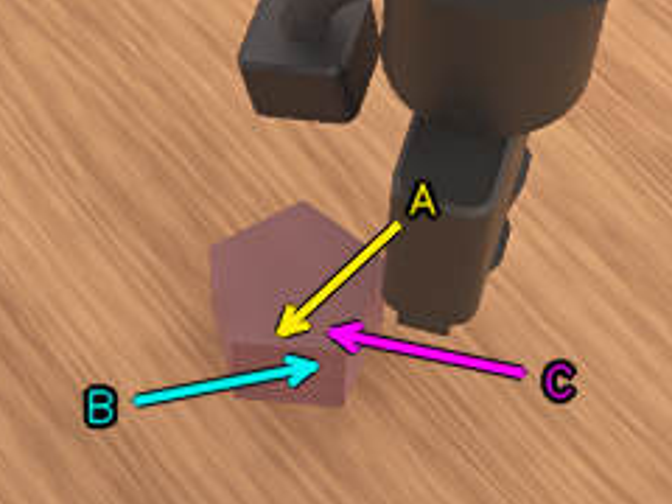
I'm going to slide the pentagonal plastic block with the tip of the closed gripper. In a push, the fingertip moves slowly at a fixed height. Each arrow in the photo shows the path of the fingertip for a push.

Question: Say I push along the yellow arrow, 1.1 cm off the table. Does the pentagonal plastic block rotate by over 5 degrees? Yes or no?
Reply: No
